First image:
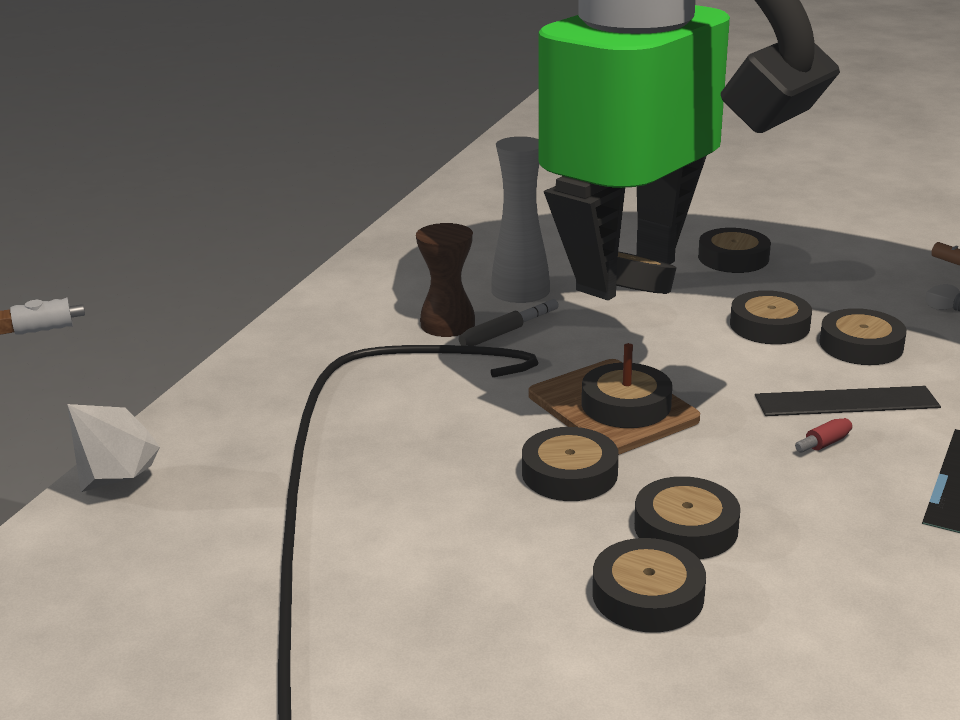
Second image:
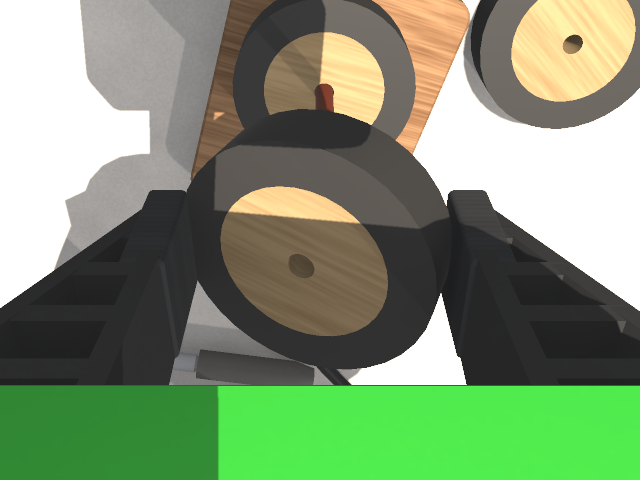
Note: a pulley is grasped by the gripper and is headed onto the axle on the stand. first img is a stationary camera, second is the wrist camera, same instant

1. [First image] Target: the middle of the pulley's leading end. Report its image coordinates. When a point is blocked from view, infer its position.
x=624, y=282
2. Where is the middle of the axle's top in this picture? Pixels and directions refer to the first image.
x=628, y=345
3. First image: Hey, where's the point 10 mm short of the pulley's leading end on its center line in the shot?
x=629, y=262
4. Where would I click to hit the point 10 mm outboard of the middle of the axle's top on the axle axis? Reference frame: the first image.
x=629, y=326
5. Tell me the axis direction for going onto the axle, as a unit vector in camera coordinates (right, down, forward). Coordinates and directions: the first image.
[0.02, 0.88, 0.47]
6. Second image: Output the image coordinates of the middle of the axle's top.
x=325, y=130
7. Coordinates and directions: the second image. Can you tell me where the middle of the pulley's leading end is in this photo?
x=328, y=225
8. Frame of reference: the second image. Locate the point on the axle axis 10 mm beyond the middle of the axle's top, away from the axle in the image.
x=325, y=150
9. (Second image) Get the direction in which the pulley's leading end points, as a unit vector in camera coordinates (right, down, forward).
[0.37, -0.53, 0.76]
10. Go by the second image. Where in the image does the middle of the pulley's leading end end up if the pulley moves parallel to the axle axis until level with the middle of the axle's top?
x=326, y=144
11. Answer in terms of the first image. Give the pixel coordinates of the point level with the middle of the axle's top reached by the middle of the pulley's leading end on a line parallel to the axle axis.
x=622, y=343
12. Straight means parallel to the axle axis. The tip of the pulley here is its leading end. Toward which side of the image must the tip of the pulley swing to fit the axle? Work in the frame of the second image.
Left
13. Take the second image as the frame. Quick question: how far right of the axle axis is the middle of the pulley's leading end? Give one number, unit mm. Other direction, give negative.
0.2
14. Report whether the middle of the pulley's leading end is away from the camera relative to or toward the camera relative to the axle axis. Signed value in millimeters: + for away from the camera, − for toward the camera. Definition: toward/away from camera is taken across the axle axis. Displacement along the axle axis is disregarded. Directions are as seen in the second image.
3.5
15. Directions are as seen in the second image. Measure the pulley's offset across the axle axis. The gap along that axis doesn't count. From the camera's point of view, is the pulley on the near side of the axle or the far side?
The far side.
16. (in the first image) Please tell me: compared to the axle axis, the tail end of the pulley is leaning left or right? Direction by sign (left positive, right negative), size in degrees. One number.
-11
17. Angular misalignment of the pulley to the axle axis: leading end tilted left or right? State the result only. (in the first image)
left
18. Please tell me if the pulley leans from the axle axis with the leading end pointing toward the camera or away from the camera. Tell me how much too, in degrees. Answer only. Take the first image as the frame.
19 degrees toward
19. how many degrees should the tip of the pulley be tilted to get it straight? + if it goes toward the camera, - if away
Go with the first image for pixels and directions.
-19°
